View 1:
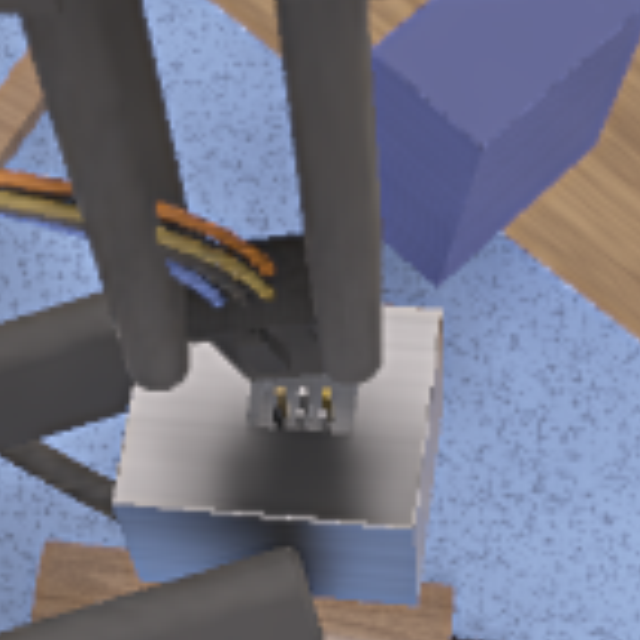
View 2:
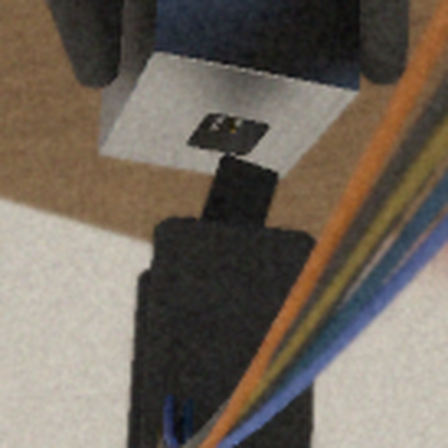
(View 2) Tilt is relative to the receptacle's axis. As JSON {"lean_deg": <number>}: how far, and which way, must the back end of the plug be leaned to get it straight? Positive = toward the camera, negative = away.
{"lean_deg": -11.5}
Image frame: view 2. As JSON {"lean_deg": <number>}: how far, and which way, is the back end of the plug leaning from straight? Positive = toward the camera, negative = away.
{"lean_deg": 11.5}
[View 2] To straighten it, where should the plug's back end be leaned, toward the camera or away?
It should be leaned away from the camera.
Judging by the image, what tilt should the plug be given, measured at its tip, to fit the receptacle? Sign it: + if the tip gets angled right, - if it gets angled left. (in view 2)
-13.1°
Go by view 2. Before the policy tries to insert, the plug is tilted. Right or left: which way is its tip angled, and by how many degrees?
Right, 13.1 degrees
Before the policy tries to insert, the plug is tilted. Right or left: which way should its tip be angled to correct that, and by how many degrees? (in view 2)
Left, 13.1 degrees
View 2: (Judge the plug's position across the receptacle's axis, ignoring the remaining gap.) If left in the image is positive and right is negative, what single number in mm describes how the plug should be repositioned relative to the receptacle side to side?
+2.0 mm
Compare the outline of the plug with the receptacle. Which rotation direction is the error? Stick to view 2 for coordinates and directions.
Counterclockwise
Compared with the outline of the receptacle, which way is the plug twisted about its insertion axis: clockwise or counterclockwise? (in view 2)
It's twisted counterclockwise.
